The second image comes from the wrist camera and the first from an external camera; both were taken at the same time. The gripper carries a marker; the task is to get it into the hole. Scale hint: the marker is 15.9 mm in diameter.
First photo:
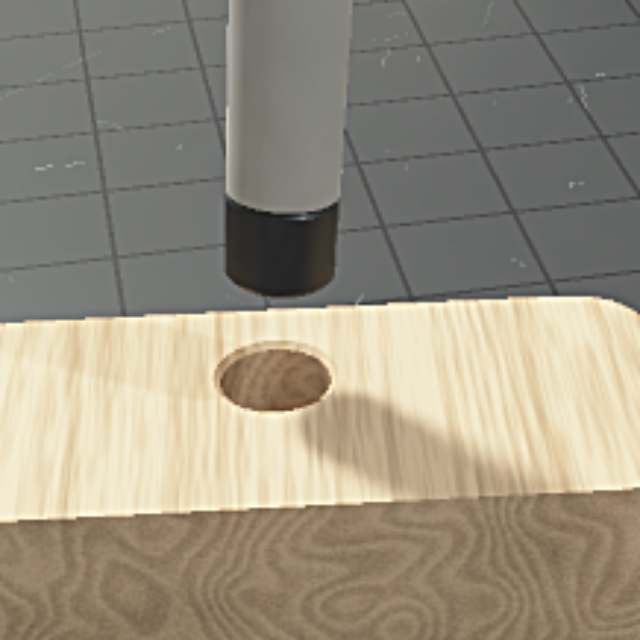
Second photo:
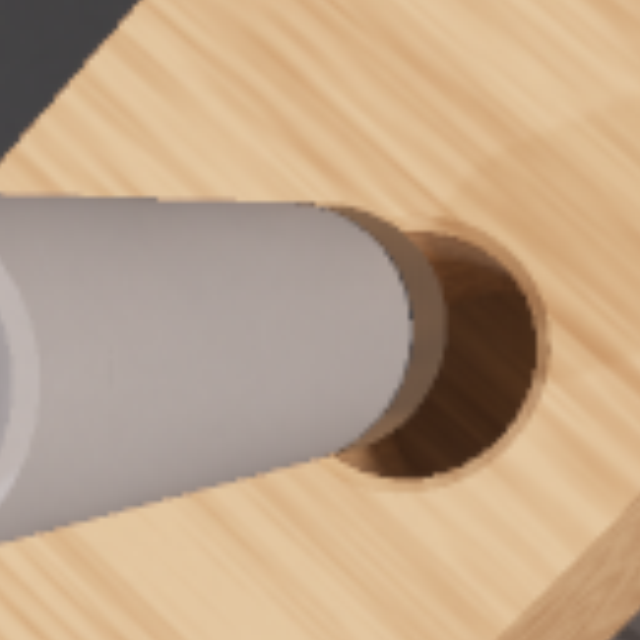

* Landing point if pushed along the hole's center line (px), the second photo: [381, 358]
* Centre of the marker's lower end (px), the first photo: [279, 276]
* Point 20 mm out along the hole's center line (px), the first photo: [268, 258]
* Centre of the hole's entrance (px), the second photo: [407, 354]
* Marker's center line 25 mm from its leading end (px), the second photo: [231, 340]
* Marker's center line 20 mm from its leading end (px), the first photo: [284, 139]
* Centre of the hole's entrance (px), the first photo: [275, 375]
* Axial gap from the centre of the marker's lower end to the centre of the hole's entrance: 17.7 mm
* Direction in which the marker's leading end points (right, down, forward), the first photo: [-0.06, 0.79, 0.61]
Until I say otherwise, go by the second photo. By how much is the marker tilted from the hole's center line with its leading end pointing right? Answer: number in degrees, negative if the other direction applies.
-1
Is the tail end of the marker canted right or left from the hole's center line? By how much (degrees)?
Right, 1°
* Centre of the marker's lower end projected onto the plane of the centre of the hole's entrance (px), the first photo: [284, 379]
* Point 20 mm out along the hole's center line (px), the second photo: [342, 320]
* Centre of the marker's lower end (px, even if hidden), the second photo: [322, 329]
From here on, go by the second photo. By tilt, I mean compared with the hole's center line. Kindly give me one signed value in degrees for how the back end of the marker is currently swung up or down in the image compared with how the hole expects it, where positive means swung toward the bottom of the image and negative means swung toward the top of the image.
+8°
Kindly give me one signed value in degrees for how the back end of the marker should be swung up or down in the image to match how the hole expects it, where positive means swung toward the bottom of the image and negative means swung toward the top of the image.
-8°
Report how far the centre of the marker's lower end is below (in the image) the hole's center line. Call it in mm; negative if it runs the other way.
0.2
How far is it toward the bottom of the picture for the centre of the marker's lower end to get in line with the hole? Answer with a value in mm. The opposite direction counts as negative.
-0.2
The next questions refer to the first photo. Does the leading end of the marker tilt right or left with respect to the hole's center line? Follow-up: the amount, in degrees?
Left, 5°
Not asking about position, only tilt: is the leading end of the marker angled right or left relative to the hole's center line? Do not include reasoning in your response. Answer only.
Left
